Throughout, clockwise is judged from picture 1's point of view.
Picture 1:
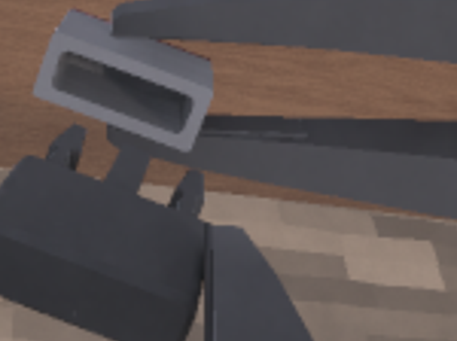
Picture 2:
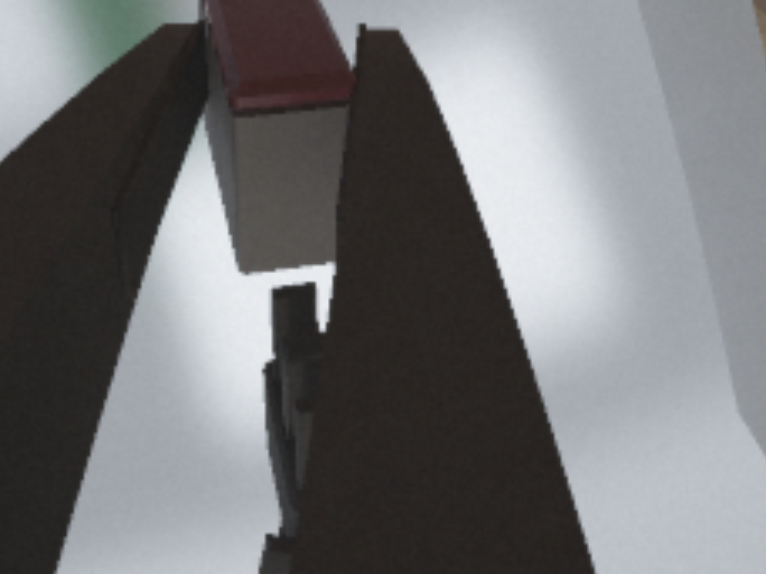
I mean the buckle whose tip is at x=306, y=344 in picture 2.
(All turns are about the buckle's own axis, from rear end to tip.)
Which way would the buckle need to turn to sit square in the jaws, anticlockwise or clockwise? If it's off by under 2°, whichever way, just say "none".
anticlockwise
